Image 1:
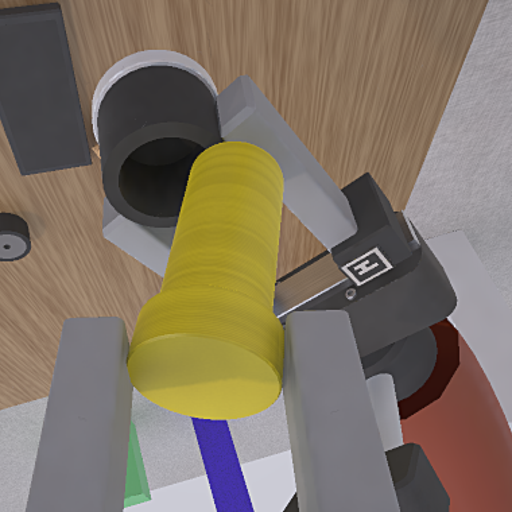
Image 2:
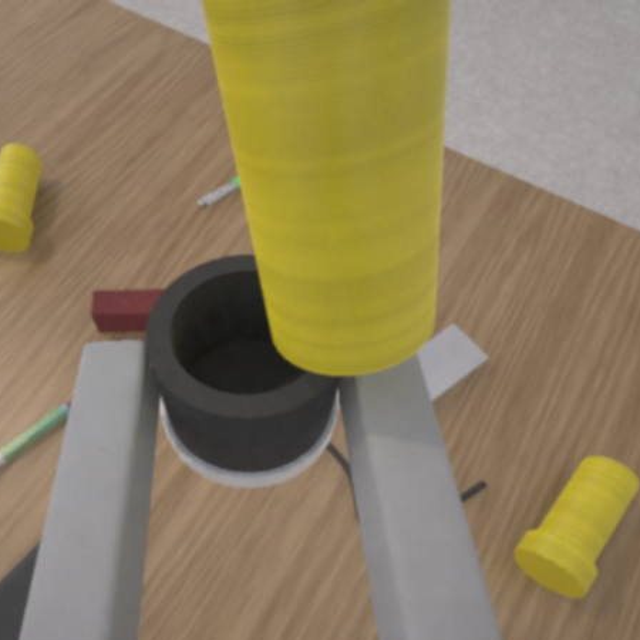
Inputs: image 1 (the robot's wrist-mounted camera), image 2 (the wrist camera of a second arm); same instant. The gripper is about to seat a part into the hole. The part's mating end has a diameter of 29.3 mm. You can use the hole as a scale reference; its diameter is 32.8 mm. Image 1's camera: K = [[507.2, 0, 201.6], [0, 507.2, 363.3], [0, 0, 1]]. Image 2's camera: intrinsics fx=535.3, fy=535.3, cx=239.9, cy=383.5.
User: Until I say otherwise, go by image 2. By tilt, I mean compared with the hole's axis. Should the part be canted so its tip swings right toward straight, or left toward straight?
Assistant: Left

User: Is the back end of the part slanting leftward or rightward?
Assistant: It slants leftward.

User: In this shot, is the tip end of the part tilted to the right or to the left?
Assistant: It's tilted to the right.

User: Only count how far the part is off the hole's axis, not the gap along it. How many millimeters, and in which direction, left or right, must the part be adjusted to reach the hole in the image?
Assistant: 20.2 mm, left

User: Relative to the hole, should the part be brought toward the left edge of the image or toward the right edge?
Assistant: It should be brought toward the left edge.

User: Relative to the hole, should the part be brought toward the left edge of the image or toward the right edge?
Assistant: It should be brought toward the left edge.

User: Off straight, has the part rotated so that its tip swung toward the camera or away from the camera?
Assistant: Toward the camera

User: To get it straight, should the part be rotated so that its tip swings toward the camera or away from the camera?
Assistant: Away from the camera

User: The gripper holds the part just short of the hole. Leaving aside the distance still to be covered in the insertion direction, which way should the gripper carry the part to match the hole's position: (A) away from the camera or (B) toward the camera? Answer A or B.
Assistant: A
